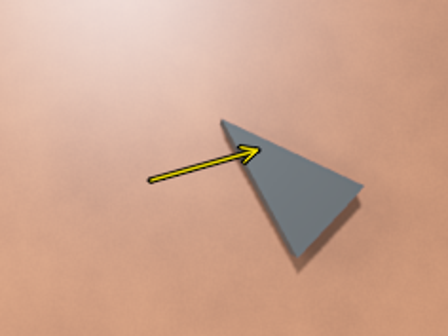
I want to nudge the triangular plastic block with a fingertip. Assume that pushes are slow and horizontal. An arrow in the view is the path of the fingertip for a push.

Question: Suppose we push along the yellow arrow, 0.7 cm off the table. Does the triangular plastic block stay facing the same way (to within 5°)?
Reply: No

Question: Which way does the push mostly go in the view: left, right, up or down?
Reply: right

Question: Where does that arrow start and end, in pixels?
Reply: From (150, 180) to (256, 150)
